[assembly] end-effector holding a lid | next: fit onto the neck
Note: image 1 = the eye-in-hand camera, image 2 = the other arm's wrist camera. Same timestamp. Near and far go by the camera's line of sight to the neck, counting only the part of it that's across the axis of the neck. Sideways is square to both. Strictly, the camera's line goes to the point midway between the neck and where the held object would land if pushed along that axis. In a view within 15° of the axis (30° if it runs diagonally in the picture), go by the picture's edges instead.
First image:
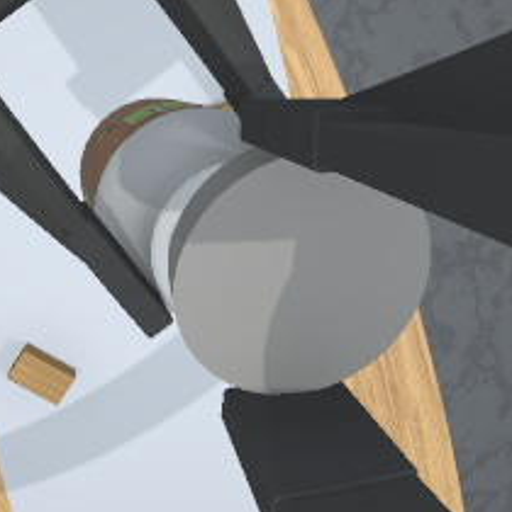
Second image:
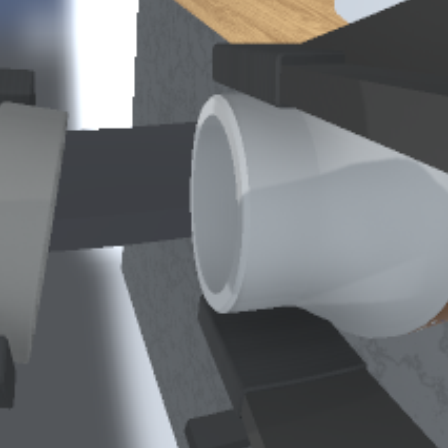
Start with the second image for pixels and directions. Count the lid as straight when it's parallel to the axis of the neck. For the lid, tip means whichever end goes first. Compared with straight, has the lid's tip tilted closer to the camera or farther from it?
Farther from the camera.
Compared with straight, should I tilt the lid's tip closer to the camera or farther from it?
Closer to the camera.
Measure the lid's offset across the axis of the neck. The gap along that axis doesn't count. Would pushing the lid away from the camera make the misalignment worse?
No
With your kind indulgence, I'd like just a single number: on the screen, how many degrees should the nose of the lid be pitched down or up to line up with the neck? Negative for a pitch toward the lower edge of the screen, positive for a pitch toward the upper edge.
+8°
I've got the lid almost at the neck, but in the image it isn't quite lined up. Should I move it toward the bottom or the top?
top
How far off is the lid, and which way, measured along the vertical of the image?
6 mm toward the bottom
